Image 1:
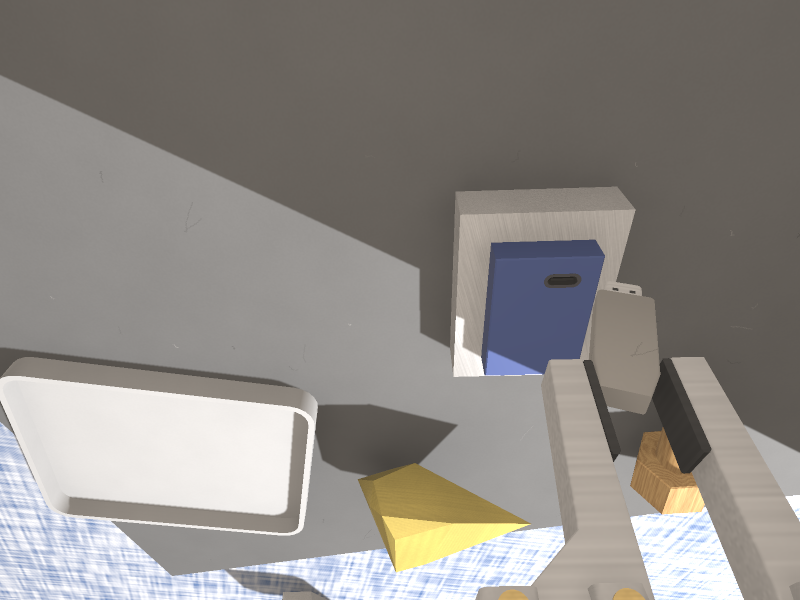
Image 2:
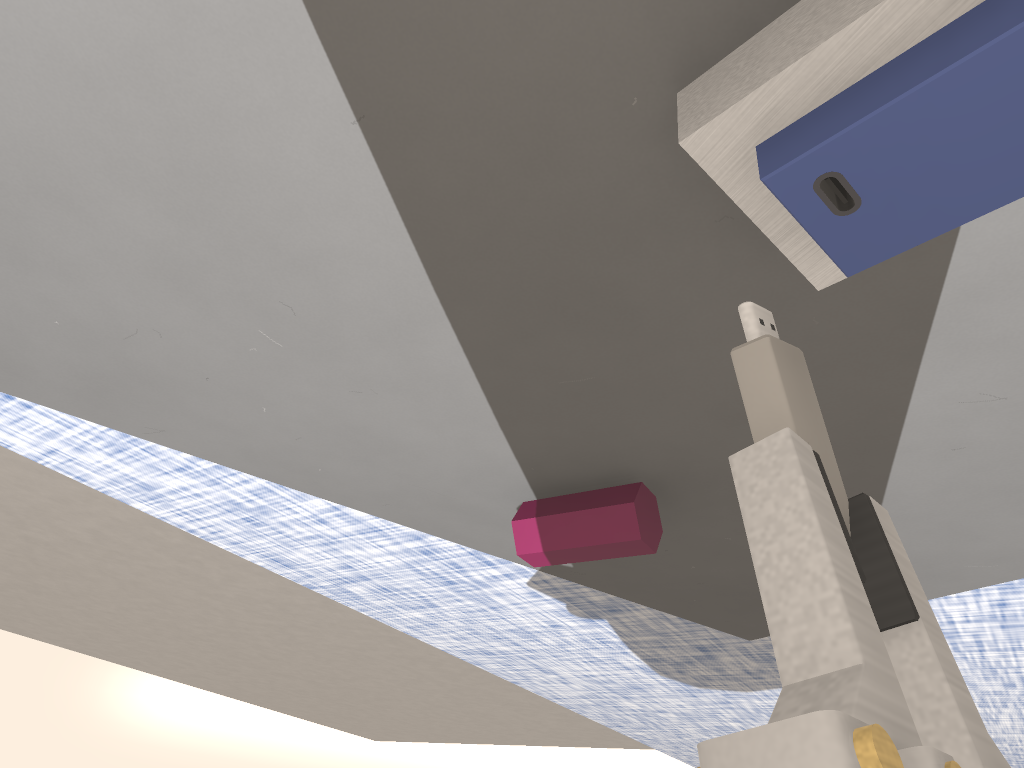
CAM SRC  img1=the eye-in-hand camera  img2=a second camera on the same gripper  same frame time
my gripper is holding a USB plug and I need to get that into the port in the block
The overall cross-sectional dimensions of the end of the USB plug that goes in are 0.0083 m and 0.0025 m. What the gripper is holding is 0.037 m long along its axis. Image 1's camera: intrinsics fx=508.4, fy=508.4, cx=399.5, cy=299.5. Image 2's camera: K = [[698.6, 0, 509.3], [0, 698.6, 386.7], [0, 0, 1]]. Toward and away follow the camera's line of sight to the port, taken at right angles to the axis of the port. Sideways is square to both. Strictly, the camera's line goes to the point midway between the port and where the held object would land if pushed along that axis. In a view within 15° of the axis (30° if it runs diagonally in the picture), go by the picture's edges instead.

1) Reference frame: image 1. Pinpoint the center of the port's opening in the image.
[562, 280]

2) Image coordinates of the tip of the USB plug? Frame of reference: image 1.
[622, 287]

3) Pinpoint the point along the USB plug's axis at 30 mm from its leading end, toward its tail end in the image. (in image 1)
[622, 373]

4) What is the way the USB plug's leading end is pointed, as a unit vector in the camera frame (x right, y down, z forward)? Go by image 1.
[0.33, -0.57, 0.75]

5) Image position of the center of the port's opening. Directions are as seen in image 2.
[837, 194]

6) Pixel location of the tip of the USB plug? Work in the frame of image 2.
[754, 309]

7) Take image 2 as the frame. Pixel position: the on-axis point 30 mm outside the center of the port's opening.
[868, 332]

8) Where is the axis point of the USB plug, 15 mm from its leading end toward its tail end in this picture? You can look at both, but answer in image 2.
[779, 397]

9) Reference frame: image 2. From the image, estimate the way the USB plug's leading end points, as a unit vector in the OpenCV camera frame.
[-0.13, -0.92, 0.36]

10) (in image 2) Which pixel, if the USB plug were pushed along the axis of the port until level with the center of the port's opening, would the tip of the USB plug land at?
[744, 213]

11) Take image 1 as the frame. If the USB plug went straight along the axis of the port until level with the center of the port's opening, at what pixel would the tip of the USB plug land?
[593, 239]

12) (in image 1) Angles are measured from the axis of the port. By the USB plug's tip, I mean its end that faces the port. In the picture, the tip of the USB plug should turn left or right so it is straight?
left

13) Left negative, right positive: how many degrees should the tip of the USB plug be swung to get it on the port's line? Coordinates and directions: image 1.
-16°

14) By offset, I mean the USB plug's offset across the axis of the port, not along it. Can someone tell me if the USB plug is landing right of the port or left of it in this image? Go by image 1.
It's landing right of it.

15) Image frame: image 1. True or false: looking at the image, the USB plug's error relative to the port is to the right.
True

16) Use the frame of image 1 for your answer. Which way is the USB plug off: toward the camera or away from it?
Toward the camera, 8.4 mm.

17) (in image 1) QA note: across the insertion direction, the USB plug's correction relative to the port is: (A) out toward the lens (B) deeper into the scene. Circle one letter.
B

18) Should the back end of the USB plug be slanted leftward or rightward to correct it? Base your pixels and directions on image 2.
It should be slanted leftward.

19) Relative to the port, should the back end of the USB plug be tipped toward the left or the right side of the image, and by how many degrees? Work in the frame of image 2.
Toward the left side, 7 degrees
